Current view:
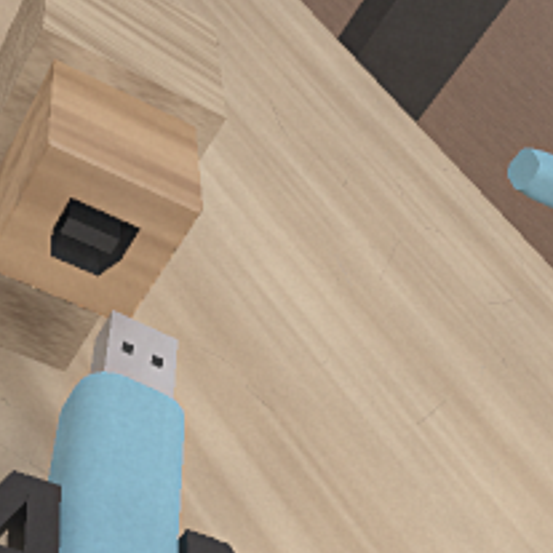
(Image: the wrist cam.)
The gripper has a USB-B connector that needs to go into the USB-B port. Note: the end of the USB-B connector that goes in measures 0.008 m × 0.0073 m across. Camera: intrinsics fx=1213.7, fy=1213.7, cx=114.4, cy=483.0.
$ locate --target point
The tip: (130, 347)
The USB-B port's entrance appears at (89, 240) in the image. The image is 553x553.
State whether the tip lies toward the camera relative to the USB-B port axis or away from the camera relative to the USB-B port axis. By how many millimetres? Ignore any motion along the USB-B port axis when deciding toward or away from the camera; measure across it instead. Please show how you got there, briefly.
Tip at (130, 347), USB-B port at (89, 240)
Gap along the axis ≈ 9.5 mm
Pushed straight in, it lands at (129, 295)
Its miss has a component of 55.5 px away from the camera
Scale that way ≈ 7.24 px/mm
Offset = 55.5 / 7.24 = 7.7 mm
Answer: away, 7.7 mm
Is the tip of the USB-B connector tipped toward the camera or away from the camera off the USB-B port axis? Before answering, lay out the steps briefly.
If it were straight, the USB-B connector would be seen about 39° from end-on
It's seen about 37° from end-on
Its tail end leans 39 - 37 = 2° toward the camera, so its tip points away from the camera
Answer: away
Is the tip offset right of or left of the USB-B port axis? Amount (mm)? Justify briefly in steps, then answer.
Tip at (130, 347), USB-B port at (89, 240)
Gap along the axis ≈ 9.5 mm
Pushed straight in, it lands at (129, 295)
Its miss has a component of 40.1 px right
Scale that way ≈ 8.73 px/mm
Offset = 40.1 / 8.73 = 4.6 mm
Answer: right, 4.6 mm
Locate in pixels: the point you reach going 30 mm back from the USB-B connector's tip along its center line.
(107, 538)
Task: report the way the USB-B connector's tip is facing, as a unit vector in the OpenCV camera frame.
[0.08, -0.68, 0.73]
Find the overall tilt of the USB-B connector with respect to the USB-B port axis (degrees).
5°
